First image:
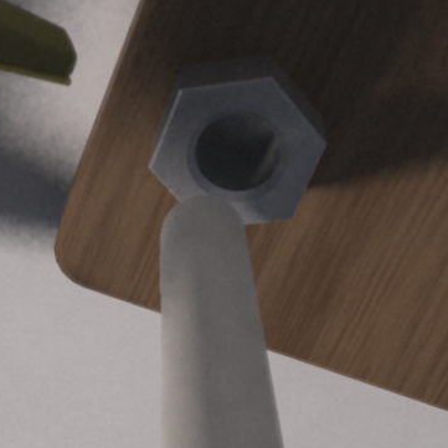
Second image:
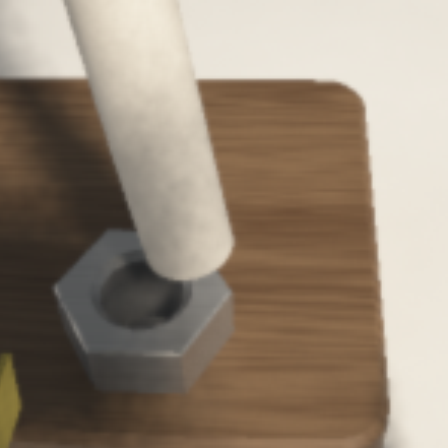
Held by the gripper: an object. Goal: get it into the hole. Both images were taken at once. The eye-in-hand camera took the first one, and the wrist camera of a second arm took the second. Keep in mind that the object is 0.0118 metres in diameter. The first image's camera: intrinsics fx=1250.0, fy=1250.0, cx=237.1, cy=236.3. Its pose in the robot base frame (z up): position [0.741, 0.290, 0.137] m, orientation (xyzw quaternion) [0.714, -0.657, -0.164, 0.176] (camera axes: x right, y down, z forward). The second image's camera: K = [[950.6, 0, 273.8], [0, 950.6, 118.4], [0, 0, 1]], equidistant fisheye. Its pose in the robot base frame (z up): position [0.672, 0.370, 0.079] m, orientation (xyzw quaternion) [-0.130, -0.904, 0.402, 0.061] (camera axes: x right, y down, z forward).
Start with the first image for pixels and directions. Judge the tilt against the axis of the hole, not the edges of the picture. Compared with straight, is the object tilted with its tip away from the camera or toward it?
It's tilted with its tip away from the camera.
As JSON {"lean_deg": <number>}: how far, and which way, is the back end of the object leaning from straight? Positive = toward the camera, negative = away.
{"lean_deg": 7}
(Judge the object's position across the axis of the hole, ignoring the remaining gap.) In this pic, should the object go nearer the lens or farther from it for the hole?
Nearer
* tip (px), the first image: (203, 235)
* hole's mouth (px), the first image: (237, 156)
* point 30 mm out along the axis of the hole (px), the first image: (236, 255)
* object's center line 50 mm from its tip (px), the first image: (218, 410)
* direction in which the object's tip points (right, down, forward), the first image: [-0.06, -0.36, 0.93]
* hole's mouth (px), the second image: (141, 288)
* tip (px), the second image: (189, 245)
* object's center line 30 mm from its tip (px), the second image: (139, 69)
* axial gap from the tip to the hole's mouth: 12.1 mm
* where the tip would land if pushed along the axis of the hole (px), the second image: (194, 300)
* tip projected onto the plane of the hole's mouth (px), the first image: (205, 197)
